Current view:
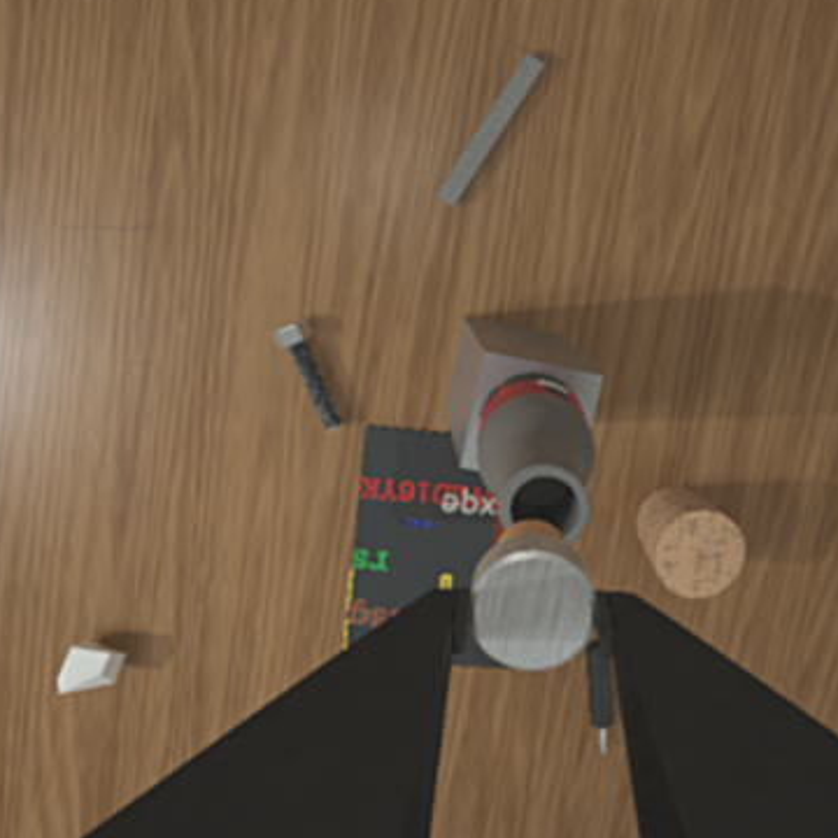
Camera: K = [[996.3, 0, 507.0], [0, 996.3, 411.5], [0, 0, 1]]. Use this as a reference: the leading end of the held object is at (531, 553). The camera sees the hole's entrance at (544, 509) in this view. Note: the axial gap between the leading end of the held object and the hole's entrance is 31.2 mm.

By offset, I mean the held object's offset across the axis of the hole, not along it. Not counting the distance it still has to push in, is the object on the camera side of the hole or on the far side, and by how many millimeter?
On the camera side, 1.3 mm.
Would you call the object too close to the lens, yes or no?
Yes
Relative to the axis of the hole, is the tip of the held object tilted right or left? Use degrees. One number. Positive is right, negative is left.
+1.5
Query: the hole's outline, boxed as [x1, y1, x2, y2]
[510, 475, 579, 542]
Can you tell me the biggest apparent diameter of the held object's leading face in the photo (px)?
71 px
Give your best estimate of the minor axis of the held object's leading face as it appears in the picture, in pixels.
67 px
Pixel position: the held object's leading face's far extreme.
(535, 587)
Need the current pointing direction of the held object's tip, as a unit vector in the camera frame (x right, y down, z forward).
[0.02, -0.21, 0.98]
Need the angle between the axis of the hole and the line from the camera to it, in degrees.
17.8°
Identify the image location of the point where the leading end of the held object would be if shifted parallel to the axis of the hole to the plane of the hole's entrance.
(526, 506)
